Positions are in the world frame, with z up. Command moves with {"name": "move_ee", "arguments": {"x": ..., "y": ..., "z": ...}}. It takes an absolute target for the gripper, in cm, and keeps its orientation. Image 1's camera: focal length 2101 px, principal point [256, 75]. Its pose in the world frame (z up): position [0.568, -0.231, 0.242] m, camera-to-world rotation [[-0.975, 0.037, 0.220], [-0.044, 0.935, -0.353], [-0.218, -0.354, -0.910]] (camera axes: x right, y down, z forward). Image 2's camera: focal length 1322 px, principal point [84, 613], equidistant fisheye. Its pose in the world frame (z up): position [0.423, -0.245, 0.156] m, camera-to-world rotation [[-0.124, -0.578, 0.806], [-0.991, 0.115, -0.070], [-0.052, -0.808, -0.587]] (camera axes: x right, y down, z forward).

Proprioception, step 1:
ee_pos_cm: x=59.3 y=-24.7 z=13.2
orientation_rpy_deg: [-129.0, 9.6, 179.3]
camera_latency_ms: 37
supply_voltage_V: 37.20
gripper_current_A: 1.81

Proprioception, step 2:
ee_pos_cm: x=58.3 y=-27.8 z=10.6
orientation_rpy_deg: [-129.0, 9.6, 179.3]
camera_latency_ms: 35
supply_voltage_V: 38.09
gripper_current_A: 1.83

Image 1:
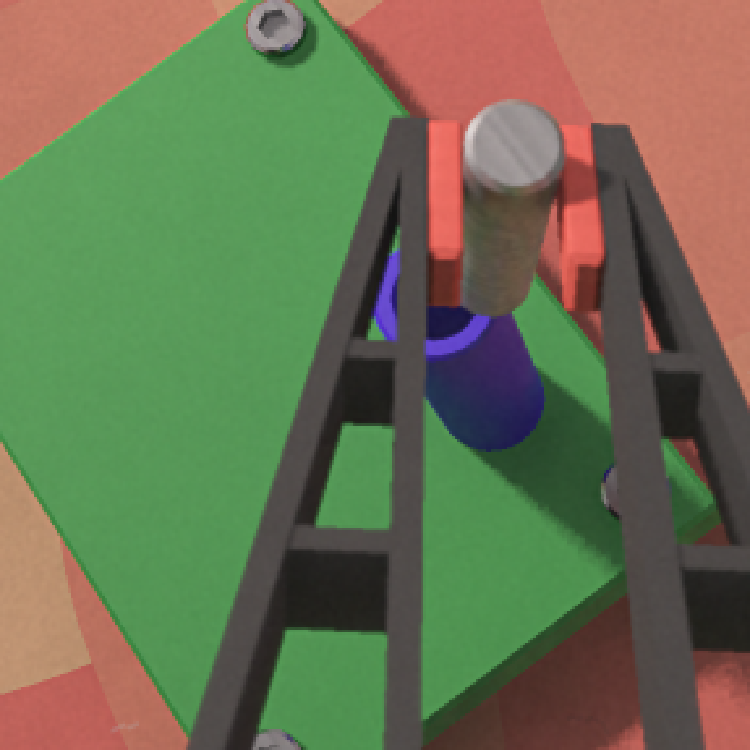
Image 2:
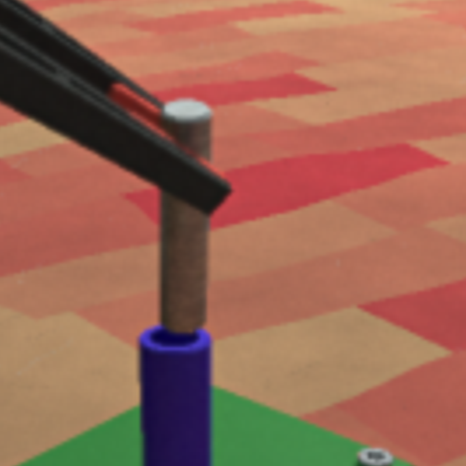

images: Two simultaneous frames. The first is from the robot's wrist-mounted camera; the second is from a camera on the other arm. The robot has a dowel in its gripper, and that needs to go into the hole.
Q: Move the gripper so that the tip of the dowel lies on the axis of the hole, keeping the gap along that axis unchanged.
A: {"name": "move_ee", "arguments": {"x": 58.8, "y": -27.8, "z": 10.6}}

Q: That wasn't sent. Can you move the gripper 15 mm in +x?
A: {"name": "move_ee", "arguments": {"x": 59.8, "y": -27.8, "z": 10.6}}

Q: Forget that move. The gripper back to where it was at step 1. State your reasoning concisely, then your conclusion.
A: Now at x=58.3 y=-27.8 z=10.6
Move by x=1.0 y=3.1 z=2.6
x: 58.3 + 1.0 = 59.3
y: -27.8 + 3.1 = -24.7
z: 10.6 + 2.6 = 13.2
Answer: {"name": "move_ee", "arguments": {"x": 59.3, "y": -24.7, "z": 13.2}}
